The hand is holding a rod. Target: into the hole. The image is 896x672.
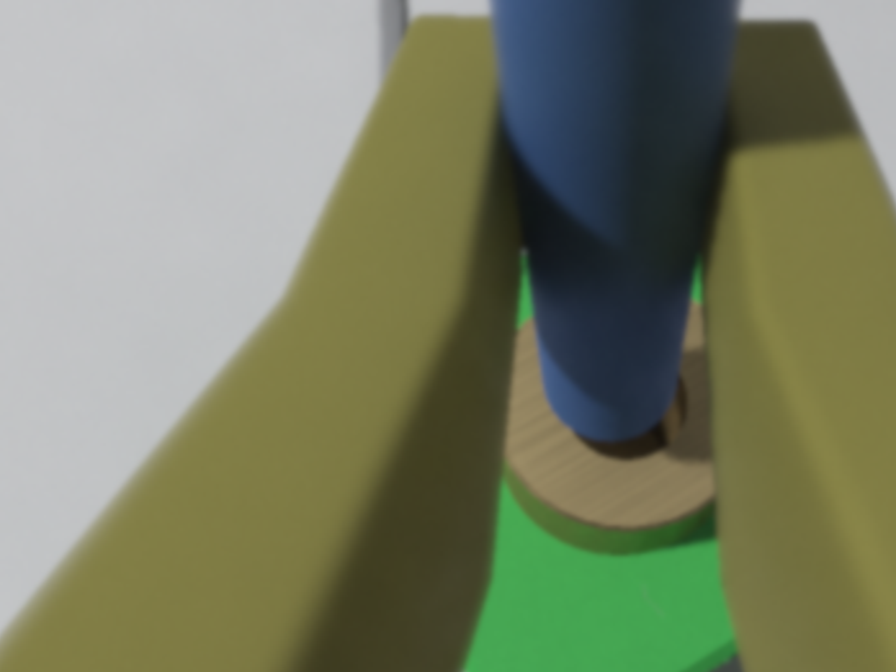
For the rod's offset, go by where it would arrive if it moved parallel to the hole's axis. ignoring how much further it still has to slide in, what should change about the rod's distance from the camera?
make it farther
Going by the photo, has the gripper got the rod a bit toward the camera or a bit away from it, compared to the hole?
A bit toward the camera, 2.5 mm.
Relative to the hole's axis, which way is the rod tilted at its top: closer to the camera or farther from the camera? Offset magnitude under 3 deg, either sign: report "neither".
neither
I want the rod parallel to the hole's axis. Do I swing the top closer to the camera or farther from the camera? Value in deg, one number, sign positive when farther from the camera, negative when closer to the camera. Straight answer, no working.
+1
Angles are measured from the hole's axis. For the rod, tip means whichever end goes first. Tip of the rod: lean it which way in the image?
Left
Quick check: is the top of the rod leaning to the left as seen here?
Yes.
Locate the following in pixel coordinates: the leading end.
x=609, y=376
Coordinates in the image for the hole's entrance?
x=625, y=400
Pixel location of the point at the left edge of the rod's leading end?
x=543, y=365
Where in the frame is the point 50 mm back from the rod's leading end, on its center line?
x=614, y=54
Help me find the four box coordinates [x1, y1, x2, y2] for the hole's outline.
[563, 343, 687, 460]
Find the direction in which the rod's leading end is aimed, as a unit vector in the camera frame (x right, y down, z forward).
[0.00, 0.52, 0.86]
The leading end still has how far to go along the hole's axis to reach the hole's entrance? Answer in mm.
13.6 mm
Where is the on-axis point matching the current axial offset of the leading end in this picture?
x=635, y=352
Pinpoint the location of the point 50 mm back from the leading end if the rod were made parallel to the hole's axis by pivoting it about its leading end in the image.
x=660, y=43
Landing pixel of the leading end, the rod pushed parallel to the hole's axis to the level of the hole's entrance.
x=602, y=422
